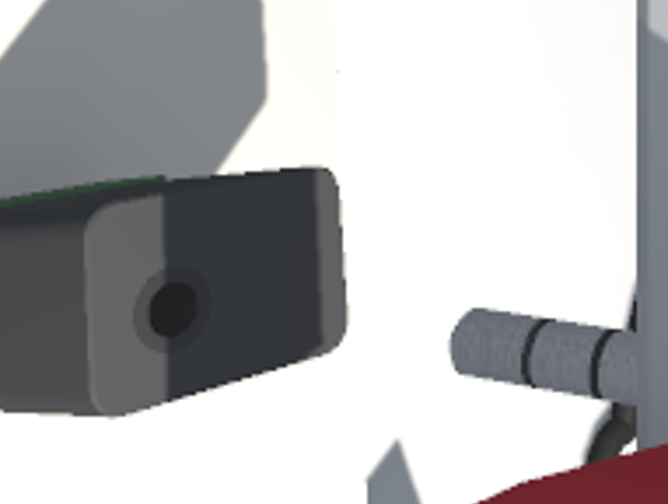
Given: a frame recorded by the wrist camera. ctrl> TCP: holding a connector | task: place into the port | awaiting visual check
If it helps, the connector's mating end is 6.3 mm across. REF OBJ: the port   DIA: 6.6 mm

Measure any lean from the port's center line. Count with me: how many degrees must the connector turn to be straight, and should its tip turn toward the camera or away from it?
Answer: 14 degrees, away from the camera.
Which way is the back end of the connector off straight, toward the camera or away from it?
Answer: Away from the camera, by 14°.
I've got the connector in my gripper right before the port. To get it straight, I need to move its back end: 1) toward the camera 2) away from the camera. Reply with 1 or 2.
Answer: 1
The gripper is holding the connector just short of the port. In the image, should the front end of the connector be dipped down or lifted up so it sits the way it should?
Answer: down
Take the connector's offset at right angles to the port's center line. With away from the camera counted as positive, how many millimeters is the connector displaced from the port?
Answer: -5.2 mm
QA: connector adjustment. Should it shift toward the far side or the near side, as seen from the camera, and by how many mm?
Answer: Far side, 5.2 mm
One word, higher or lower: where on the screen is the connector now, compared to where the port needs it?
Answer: lower
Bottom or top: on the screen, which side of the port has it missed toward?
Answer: bottom
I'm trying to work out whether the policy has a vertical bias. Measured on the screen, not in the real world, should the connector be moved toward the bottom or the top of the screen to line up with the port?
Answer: Top
